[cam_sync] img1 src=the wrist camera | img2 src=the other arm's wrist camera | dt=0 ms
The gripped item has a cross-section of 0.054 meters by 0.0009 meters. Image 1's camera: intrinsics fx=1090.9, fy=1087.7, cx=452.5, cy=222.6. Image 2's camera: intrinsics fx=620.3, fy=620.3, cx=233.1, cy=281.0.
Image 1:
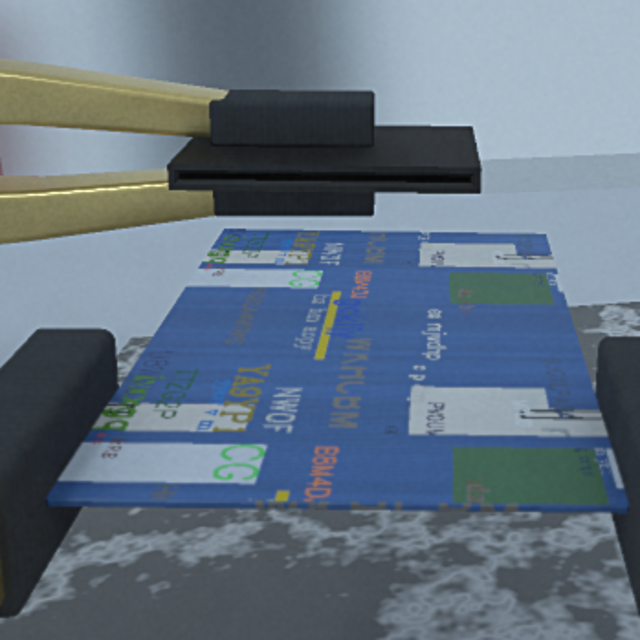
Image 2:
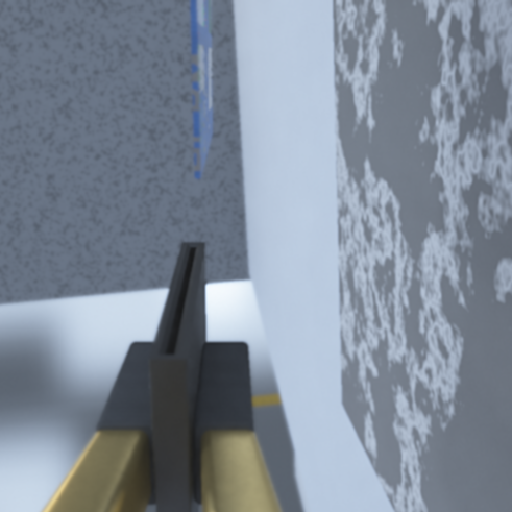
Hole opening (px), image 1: [325, 178]
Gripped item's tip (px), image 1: [385, 233]
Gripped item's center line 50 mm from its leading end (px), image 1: [365, 351]
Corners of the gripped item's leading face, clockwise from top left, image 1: [232, 228], [537, 233], [537, 238], [232, 233]
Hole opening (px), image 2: [184, 285]
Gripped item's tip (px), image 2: [205, 151]
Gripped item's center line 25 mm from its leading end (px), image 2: [203, 2]
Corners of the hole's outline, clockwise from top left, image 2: [190, 245], [196, 245], [174, 349], [164, 349]
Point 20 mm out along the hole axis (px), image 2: [180, 172]
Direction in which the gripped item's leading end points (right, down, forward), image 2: [0.00, 0.94, 0.34]
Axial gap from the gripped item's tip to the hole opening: 22.0 mm
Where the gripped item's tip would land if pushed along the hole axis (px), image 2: [207, 265]
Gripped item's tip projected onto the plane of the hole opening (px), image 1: [389, 198]
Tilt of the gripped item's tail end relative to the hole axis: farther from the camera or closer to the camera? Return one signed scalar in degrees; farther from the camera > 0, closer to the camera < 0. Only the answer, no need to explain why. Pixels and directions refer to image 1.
0
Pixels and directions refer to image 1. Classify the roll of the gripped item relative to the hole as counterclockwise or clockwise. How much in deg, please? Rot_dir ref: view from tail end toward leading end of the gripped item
0 degrees
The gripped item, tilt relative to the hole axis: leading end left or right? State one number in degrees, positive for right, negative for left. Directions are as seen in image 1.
1
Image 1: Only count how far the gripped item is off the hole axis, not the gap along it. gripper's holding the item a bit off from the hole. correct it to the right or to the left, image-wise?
to the left
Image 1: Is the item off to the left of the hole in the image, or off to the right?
It's off to the right.
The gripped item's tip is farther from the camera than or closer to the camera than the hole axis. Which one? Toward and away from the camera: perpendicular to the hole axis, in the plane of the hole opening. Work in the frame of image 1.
Farther
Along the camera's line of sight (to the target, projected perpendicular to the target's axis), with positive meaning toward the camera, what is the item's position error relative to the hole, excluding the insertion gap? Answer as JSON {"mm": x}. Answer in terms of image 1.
{"mm": -1.0}
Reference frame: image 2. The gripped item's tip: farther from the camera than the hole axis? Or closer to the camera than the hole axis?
Farther
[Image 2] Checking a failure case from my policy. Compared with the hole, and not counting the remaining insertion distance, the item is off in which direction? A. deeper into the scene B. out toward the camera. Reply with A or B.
A
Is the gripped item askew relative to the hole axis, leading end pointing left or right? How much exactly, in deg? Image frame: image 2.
0 degrees
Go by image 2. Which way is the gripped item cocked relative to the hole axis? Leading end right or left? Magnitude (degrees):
0 degrees
